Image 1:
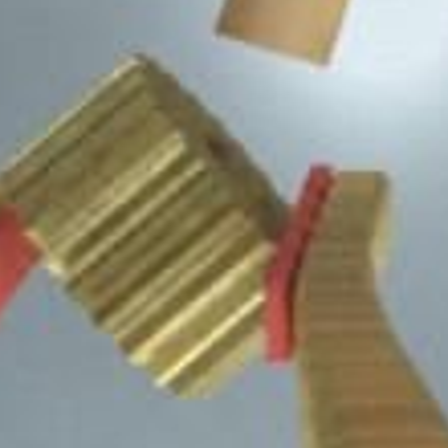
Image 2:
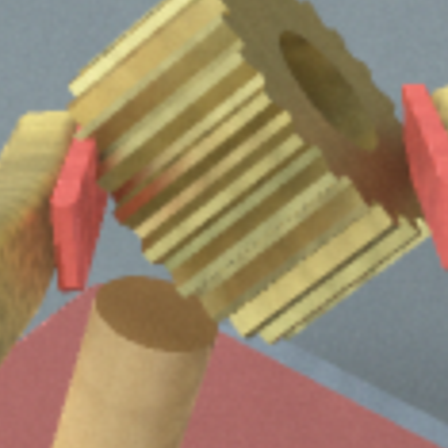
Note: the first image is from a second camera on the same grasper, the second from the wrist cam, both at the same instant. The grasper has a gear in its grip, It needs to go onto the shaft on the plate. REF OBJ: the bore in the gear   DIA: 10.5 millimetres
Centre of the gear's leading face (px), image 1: [235, 169]
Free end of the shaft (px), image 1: [271, 50]
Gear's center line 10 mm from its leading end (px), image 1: [139, 251]
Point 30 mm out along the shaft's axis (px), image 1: [153, 412]
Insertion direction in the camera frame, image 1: [0.30, -0.95, 0.09]
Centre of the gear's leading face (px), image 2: [187, 202]
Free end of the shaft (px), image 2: [157, 313]
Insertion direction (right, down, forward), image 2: [-0.25, 0.83, 0.49]
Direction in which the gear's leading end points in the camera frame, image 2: [-0.73, 0.58, 0.36]
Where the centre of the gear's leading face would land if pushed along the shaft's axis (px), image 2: [154, 312]
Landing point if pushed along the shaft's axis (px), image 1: [274, 50]
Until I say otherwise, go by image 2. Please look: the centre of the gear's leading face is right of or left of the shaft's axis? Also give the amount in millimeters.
Left, 0.2 mm
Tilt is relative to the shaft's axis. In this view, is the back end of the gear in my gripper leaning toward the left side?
No
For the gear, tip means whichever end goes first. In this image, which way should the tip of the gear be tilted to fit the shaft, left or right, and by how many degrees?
Right, 32 degrees
